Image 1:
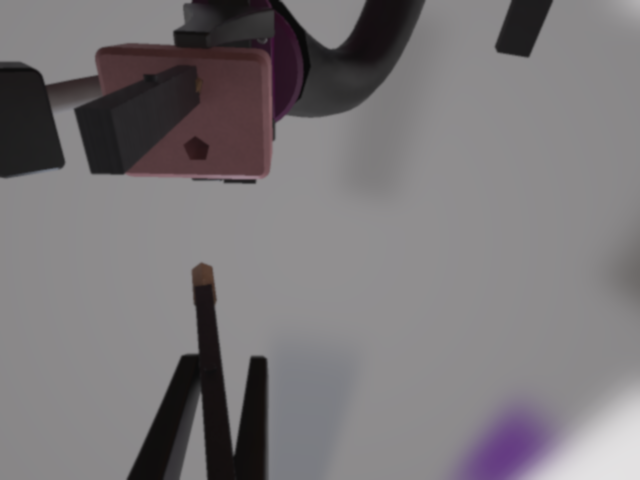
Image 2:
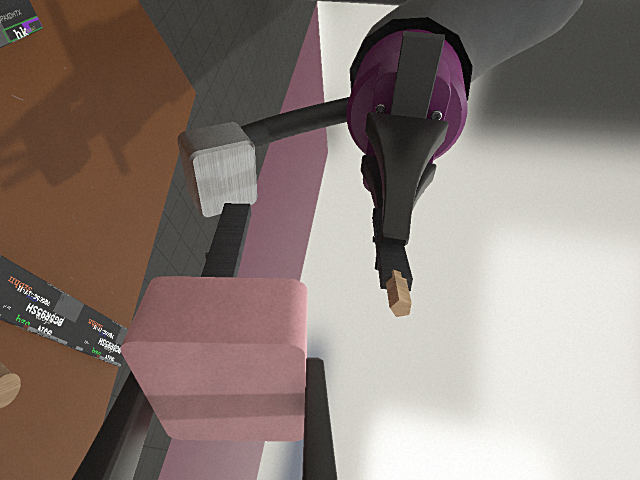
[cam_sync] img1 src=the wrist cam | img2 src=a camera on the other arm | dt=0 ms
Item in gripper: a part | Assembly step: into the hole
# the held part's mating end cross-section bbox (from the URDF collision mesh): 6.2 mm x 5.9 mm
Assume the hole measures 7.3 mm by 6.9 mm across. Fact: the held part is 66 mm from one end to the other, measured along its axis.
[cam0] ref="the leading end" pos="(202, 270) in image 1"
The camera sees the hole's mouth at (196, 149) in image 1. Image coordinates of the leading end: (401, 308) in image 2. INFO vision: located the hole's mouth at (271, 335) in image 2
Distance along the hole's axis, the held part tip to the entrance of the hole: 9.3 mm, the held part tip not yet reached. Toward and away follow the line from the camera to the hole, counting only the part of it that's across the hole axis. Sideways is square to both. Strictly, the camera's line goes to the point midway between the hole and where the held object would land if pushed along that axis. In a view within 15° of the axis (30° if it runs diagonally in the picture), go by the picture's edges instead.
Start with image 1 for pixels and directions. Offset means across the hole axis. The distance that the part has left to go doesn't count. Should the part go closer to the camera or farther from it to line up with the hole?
Closer
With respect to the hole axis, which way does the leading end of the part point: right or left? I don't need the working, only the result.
left
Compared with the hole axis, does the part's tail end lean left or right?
right
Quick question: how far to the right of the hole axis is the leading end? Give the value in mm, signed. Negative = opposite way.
15.9
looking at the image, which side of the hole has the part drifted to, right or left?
right
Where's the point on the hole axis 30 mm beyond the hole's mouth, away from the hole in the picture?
(166, 190)
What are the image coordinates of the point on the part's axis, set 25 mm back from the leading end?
(208, 329)
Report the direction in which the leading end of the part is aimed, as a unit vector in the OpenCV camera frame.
[-0.30, -0.55, 0.78]
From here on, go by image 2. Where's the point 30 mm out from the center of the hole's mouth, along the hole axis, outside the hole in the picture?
(280, 255)
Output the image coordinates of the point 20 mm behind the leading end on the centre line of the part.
(394, 270)
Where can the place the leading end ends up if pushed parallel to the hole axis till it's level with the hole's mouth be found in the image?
(406, 337)
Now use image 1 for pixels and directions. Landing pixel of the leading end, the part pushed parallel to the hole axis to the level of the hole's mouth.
(208, 253)
